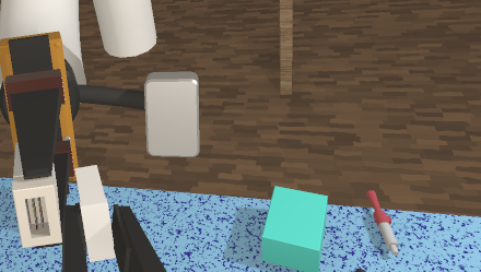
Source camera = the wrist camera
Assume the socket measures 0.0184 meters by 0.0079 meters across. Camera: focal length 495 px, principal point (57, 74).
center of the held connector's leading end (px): (89, 189)
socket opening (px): (37, 217)
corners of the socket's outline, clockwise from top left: (24, 199), (44, 196), (50, 235), (31, 238)
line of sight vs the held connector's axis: 31 deg
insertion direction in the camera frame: [-0.05, -0.30, 0.95]
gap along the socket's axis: 23.7 mm
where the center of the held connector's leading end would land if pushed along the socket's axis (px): (82, 157)
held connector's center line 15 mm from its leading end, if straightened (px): (94, 214)
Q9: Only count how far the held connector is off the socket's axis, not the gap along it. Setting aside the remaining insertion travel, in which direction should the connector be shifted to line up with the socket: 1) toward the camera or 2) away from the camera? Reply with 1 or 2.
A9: 2
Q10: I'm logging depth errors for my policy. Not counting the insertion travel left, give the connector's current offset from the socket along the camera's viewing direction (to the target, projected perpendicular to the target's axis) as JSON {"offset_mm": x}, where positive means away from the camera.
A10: {"offset_mm": -24.6}
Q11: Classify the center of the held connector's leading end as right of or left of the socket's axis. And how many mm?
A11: right, 20.0 mm
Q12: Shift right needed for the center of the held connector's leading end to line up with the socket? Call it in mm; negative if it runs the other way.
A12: -20.0
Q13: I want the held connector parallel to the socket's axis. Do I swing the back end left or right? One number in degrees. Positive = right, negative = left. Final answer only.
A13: 0
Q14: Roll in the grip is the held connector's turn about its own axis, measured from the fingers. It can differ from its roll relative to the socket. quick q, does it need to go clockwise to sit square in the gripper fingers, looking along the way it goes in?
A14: yes
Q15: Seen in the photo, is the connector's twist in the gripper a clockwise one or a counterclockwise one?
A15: It's a counterclockwise twist.
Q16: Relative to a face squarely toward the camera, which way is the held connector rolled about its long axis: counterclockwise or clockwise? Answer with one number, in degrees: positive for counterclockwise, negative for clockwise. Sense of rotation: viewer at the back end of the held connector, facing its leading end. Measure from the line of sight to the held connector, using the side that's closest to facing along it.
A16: -3
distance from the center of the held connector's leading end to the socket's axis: 31.7 mm
